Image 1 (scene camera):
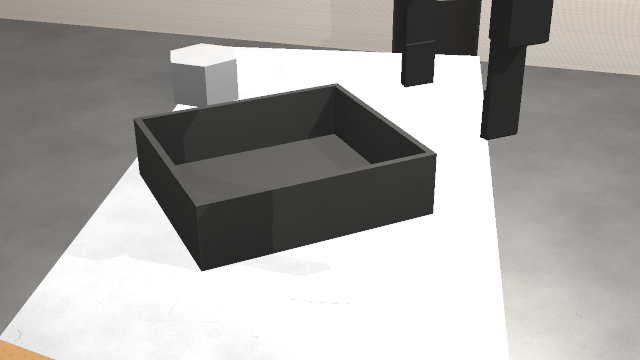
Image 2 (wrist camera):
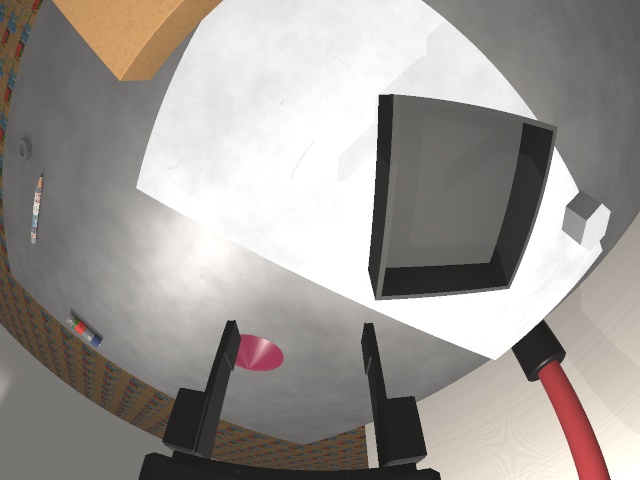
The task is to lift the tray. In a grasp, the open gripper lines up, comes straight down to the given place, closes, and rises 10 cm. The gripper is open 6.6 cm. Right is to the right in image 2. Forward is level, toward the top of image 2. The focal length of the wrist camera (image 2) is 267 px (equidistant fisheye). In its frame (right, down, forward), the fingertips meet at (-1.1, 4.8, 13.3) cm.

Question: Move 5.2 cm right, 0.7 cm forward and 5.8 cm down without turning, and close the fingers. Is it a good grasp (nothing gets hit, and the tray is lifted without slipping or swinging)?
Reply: Yes

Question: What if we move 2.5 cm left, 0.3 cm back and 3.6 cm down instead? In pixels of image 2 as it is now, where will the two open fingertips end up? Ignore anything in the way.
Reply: (216, 289) and (316, 292)

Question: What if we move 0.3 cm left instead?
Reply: (233, 329) and (357, 332)
